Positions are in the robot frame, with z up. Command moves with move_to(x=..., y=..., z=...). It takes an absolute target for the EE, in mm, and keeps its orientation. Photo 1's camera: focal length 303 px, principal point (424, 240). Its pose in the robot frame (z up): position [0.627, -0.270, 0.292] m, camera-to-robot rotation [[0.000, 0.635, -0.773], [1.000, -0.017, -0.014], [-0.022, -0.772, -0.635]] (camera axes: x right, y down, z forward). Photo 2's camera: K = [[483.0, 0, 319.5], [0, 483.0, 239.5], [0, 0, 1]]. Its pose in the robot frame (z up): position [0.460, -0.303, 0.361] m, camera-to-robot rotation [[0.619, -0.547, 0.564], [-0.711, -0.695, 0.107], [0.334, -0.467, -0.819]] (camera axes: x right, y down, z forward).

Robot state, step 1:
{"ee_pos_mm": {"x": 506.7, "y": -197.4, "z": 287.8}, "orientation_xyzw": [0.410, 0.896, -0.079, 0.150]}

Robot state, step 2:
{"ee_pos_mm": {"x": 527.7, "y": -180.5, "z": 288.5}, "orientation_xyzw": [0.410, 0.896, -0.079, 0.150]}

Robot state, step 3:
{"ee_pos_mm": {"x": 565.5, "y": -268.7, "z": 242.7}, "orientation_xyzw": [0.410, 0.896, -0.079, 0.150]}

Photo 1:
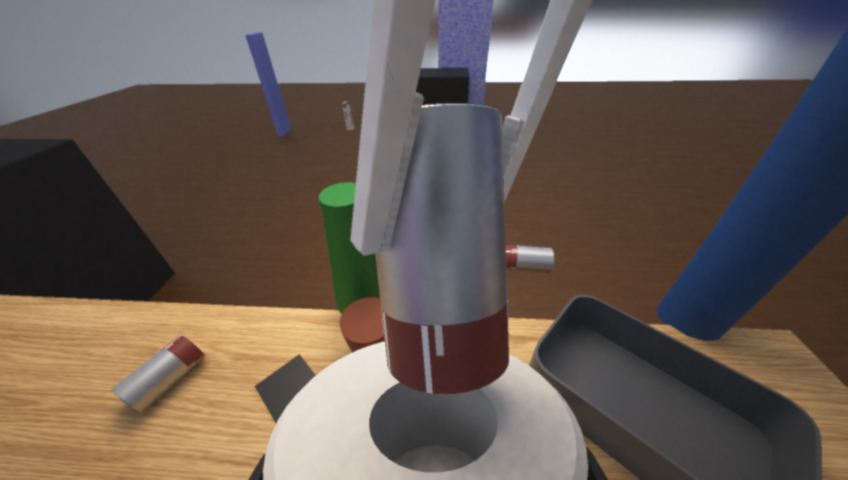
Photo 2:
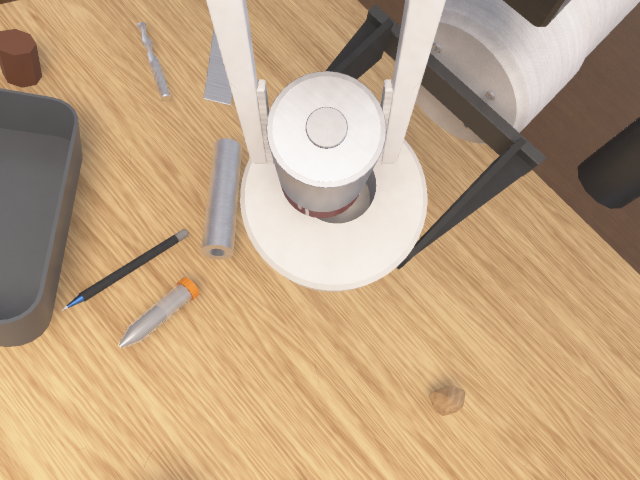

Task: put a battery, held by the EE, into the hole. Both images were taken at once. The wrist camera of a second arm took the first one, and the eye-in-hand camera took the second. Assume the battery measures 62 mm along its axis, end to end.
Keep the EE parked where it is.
move_to(x=565.5, y=-268.7, z=242.7)

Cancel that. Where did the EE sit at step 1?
{"x": 506.7, "y": -197.4, "z": 287.8}

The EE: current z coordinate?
242.7 mm

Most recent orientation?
[0.410, 0.896, -0.079, 0.150]

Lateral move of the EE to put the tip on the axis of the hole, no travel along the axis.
move_to(x=569.9, y=-273.1, z=245.1)
